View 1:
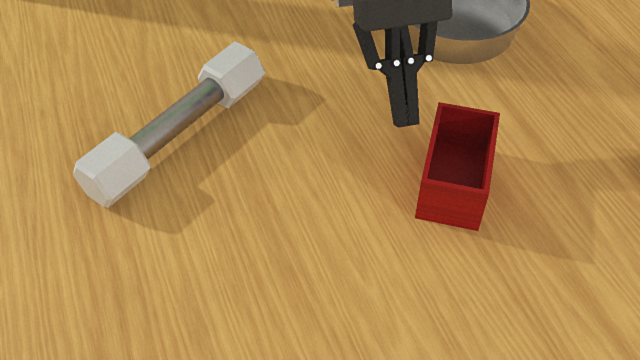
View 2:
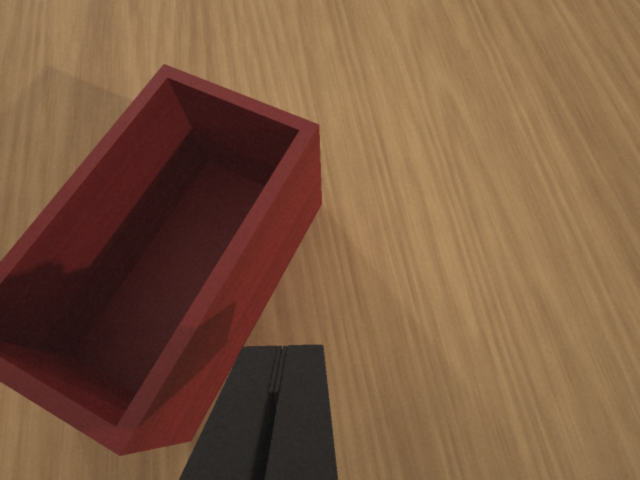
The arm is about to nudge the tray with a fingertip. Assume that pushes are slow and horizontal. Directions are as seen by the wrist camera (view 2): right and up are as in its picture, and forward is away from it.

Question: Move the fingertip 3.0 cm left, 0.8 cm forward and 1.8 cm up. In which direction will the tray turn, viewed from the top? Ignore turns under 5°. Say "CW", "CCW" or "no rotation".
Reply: CW
